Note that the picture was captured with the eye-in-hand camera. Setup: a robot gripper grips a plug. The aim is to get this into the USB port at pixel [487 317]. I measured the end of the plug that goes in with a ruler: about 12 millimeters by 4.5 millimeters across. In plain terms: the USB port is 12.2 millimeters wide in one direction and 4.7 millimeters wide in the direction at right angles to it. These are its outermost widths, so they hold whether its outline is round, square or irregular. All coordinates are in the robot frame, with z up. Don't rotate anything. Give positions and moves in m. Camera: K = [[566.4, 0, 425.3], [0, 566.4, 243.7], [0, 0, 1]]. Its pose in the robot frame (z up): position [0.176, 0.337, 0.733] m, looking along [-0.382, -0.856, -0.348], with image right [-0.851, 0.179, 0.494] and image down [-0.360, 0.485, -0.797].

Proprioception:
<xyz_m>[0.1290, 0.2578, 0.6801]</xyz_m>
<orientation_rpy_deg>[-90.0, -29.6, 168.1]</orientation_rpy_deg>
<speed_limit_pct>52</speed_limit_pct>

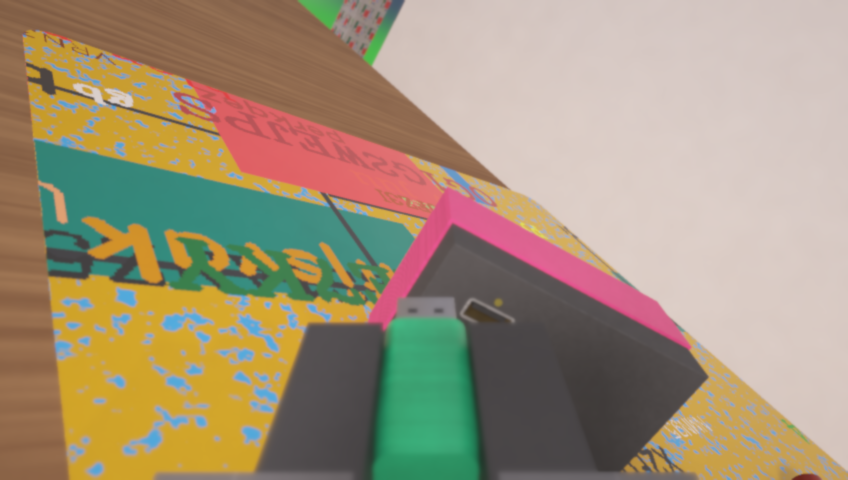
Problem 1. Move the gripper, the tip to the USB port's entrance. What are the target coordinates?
[0.1044, 0.2426, 0.6751]
